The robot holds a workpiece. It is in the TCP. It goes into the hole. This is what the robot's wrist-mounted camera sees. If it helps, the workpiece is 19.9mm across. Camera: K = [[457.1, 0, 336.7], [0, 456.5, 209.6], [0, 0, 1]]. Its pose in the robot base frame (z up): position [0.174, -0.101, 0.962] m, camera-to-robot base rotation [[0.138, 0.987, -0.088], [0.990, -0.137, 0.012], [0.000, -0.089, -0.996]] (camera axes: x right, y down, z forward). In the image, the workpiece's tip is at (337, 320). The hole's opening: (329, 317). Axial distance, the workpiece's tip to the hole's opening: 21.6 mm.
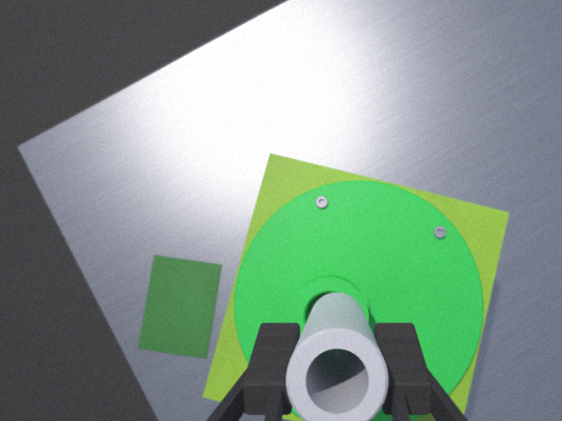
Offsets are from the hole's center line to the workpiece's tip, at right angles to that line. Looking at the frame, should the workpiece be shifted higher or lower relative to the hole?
Lower
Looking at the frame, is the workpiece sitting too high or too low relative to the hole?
Too high
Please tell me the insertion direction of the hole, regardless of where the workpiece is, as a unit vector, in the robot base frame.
[0.00, 0.00, -1.00]
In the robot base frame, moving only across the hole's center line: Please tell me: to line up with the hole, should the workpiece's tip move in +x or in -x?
+x
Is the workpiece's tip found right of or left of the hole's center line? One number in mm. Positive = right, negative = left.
3.3
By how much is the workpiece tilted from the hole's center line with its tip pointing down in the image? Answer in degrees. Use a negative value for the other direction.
0
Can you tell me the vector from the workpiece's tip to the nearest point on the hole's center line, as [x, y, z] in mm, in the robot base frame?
[1.6, -3.5, 0.0]
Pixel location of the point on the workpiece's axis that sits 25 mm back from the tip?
(337, 332)
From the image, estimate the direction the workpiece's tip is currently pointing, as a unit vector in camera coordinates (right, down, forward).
[0.00, 0.09, 1.00]
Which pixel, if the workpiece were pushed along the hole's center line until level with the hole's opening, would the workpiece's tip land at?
(337, 312)
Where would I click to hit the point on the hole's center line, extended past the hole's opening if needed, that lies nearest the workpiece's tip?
(328, 325)
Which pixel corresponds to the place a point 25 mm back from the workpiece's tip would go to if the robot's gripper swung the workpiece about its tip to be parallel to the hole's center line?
(337, 332)
